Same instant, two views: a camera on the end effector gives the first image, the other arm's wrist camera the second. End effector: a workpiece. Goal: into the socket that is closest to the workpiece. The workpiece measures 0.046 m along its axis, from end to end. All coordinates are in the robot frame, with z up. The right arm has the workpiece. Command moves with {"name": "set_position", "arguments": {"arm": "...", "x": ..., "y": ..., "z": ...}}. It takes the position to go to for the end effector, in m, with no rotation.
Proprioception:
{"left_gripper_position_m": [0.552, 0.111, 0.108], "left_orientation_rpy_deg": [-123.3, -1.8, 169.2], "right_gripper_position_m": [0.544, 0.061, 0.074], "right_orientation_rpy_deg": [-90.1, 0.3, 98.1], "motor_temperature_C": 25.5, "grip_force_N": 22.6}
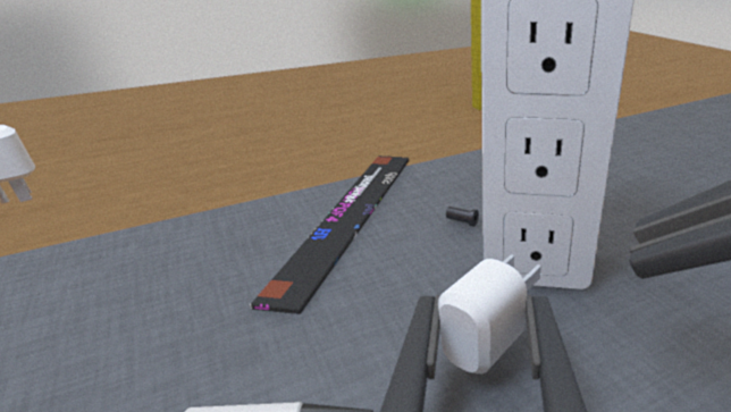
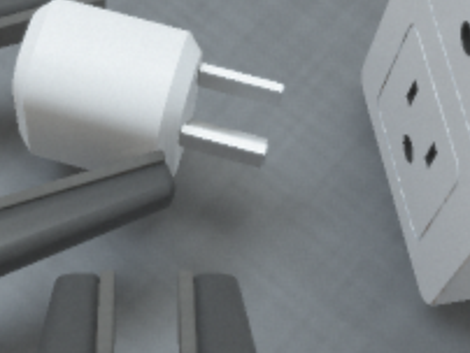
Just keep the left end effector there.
{"name": "set_position", "arguments": {"arm": "left", "x": 0.552, "y": 0.111, "z": 0.108}}
